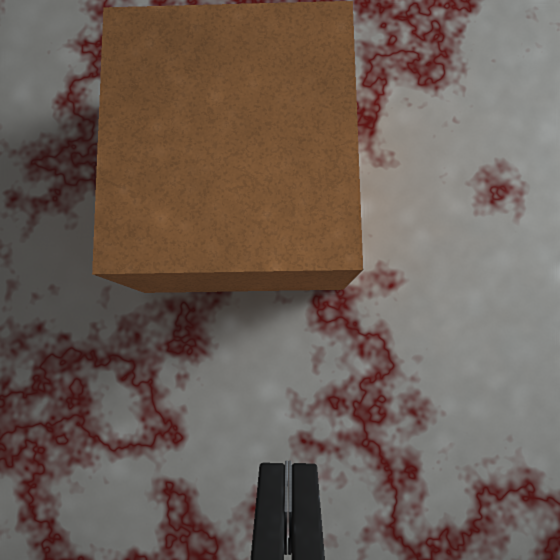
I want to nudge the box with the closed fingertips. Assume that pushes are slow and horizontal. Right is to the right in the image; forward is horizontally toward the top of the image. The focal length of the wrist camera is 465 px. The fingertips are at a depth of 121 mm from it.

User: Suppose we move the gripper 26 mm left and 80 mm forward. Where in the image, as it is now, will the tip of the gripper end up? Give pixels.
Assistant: (196, 184)

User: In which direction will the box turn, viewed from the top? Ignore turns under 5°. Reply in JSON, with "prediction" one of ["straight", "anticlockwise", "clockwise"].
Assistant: {"prediction": "clockwise"}
